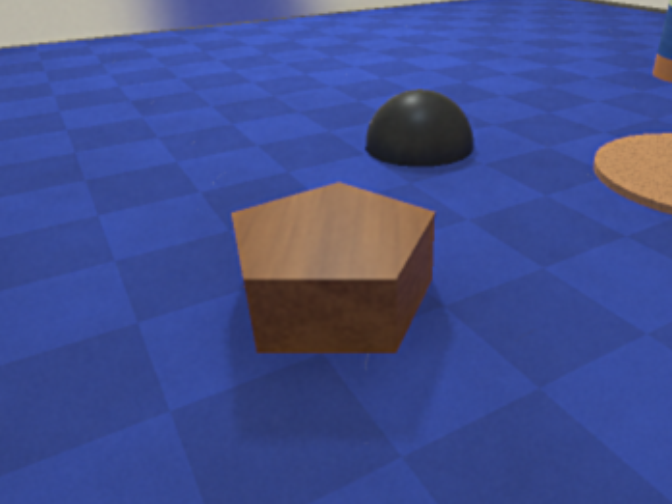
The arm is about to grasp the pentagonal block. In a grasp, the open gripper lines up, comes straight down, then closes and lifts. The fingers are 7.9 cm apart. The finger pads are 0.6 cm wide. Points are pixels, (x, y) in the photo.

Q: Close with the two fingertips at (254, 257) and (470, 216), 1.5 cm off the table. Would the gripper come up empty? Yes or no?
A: Yes
